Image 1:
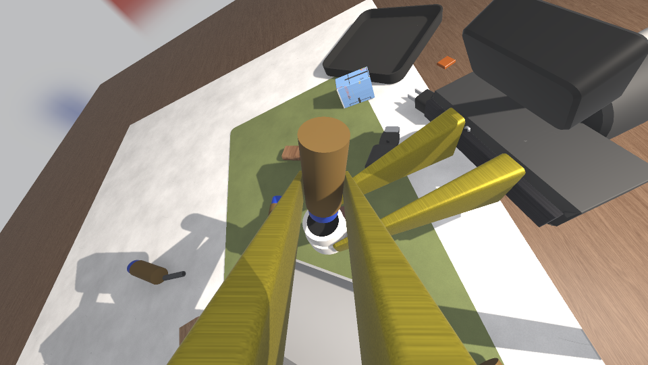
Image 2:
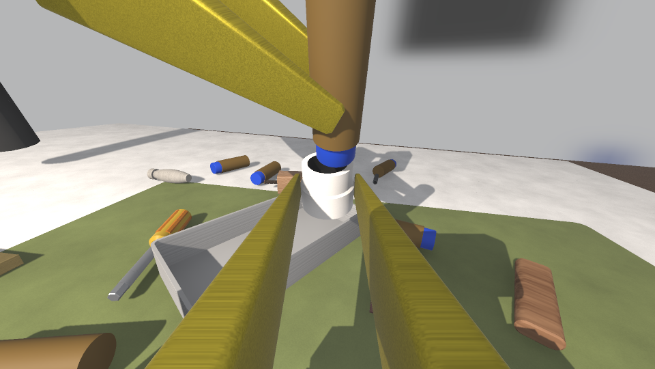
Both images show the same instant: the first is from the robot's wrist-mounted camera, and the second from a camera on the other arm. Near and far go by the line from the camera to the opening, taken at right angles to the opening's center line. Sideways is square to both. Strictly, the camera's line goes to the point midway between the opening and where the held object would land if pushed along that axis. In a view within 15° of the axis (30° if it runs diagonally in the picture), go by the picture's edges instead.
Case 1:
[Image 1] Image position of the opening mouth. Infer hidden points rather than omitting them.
[322, 220]
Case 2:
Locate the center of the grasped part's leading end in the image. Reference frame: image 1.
[323, 210]
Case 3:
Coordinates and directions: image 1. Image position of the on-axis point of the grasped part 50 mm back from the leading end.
[323, 163]
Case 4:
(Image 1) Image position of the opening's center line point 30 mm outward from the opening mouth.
[314, 201]
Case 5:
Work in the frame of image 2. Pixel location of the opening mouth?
[327, 162]
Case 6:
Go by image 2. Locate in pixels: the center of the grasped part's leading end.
[335, 155]
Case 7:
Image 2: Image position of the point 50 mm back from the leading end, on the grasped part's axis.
[338, 53]
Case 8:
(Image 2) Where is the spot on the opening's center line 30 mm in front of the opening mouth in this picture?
[327, 110]
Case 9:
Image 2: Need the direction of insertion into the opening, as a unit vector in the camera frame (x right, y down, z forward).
[0.00, 0.82, 0.57]
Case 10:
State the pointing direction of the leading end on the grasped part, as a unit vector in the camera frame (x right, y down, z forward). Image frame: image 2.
[0.00, 0.71, 0.71]
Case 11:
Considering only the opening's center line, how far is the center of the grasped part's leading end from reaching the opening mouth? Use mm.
6 mm
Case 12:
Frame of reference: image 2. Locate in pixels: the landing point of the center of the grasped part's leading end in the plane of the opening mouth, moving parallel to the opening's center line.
[335, 165]
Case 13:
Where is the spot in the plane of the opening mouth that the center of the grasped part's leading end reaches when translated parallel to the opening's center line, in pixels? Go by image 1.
[324, 213]
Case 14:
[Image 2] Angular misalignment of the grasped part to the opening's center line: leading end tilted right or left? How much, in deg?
Left, 0.2 deg
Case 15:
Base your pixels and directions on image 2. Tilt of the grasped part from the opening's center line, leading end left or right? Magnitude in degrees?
Left, 0.2 deg
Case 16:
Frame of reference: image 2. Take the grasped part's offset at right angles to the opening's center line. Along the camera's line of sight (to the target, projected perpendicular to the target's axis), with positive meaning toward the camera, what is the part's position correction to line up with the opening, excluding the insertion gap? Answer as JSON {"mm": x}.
{"mm": -3}
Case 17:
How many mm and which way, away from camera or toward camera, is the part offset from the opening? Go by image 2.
3 mm toward the camera.
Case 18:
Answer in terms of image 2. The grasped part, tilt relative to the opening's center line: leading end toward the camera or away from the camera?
Away
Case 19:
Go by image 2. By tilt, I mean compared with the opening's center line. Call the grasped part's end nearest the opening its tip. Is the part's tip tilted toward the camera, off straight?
No.
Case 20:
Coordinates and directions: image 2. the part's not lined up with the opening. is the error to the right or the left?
to the right
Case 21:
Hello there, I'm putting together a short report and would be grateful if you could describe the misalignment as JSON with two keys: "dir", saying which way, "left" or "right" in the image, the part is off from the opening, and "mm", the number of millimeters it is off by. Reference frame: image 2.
{"dir": "right", "mm": 4}
